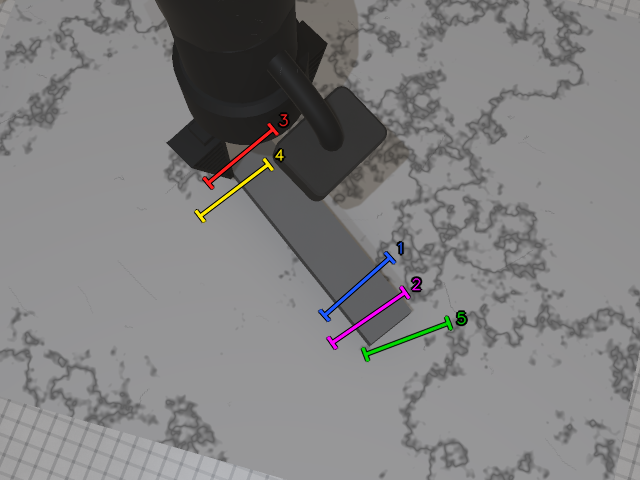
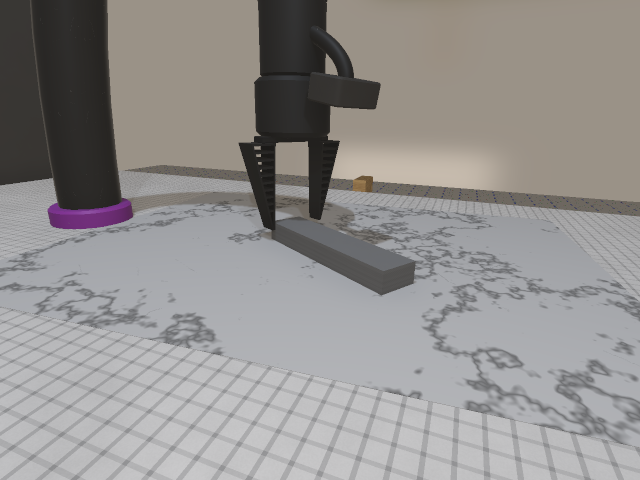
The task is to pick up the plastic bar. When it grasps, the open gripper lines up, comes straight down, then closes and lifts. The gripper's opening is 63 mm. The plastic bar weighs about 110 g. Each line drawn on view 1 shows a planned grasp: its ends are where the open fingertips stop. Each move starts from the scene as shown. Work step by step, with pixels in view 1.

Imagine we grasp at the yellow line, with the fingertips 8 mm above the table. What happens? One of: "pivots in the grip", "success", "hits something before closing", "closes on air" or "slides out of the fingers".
Open fingertips: (200, 216) and (268, 164)
Way in: a finger hits the plastic bar at (274, 167).
Answer: hits something before closing

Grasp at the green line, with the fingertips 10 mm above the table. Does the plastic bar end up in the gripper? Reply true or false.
Open fingertips: (365, 354) and (448, 323)
Way in: clear.
The fingers overlap it by 10 mm from their tips.
They only catch its edge, so the first finger pushes it aside.
Answer: false
